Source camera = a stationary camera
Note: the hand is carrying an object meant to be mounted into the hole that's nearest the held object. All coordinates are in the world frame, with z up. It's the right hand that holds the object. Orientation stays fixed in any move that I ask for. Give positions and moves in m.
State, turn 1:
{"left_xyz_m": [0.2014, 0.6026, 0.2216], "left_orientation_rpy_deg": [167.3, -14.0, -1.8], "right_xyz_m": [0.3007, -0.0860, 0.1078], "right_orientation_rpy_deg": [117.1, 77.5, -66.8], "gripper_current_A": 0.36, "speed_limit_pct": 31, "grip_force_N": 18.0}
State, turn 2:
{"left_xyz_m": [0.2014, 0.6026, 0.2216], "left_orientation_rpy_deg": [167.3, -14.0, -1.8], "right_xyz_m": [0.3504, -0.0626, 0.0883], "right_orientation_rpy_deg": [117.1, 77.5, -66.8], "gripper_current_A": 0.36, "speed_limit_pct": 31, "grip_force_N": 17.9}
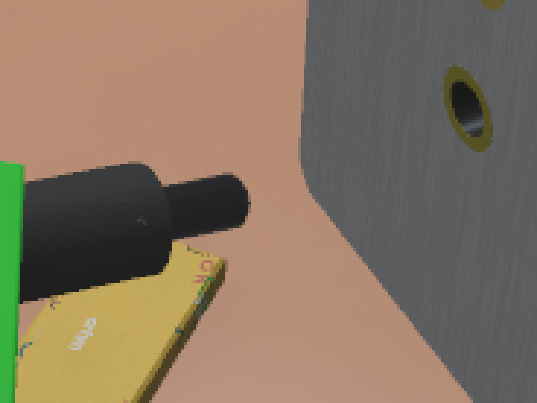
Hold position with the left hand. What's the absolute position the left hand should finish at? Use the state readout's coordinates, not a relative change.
[0.2014, 0.6026, 0.2216]

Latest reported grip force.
17.9 N
